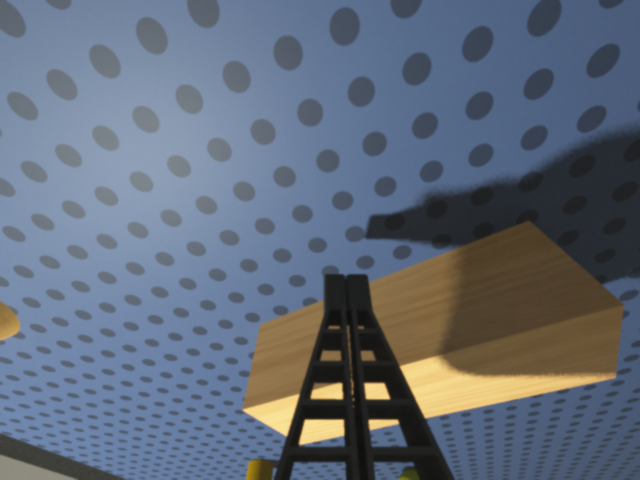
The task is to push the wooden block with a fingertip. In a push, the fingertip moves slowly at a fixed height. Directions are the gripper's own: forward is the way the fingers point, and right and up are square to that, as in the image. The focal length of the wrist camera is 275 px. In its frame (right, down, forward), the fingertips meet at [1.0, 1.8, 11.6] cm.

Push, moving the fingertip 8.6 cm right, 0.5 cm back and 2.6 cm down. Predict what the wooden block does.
It slides, and turns clockwise by about 25° (seen from above).

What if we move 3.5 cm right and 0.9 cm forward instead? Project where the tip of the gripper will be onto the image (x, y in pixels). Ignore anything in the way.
[423, 265]

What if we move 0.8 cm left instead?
[326, 283]
